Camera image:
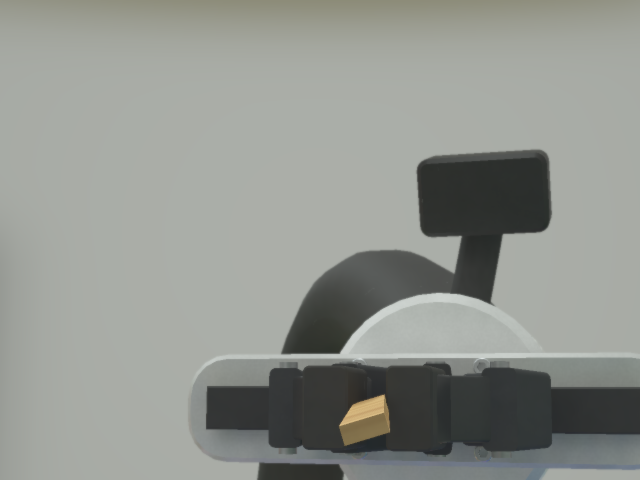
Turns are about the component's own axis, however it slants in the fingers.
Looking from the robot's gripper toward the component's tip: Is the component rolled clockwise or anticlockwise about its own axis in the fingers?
Clockwise
